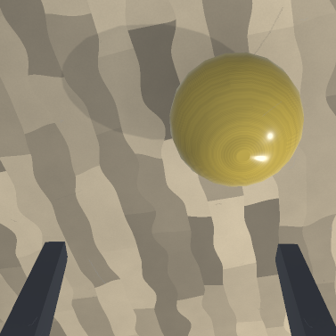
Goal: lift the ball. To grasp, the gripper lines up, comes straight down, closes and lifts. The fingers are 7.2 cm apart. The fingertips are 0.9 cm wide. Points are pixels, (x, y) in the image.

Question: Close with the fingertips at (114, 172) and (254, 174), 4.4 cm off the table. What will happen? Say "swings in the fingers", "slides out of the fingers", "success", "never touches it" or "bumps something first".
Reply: bumps something first
